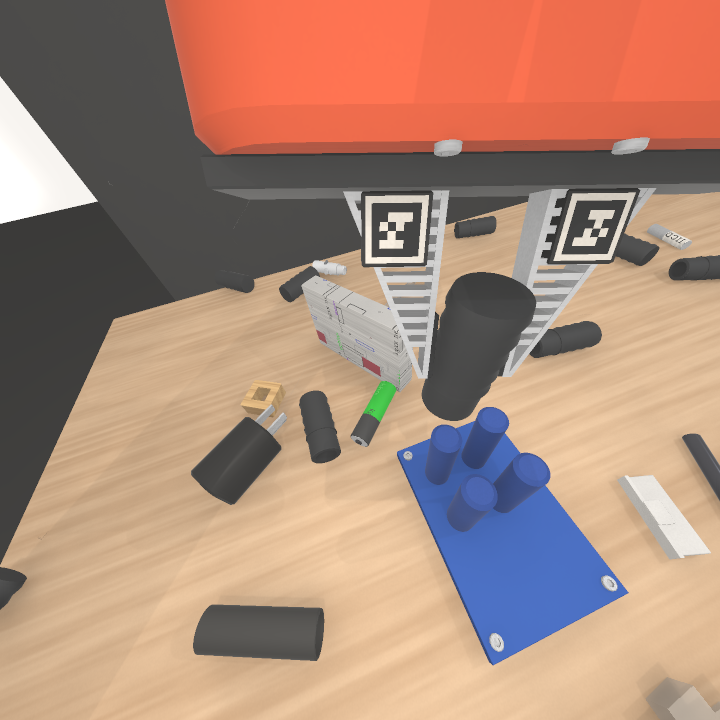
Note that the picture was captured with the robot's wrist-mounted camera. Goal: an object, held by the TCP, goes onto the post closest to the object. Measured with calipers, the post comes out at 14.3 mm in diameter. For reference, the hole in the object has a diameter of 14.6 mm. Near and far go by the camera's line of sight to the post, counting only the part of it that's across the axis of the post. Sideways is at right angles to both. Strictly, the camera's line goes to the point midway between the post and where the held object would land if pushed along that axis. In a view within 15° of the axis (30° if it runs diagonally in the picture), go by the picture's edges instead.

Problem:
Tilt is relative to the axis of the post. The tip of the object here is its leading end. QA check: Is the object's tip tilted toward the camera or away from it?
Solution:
The tip is tilted 2.7° toward the camera.
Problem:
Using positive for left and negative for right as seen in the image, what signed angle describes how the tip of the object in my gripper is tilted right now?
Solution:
5.9°
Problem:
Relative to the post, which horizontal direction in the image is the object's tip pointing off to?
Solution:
Left
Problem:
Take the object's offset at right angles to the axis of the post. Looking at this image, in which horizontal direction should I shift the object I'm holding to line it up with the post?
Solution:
To the right.
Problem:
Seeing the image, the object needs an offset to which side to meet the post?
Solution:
The right
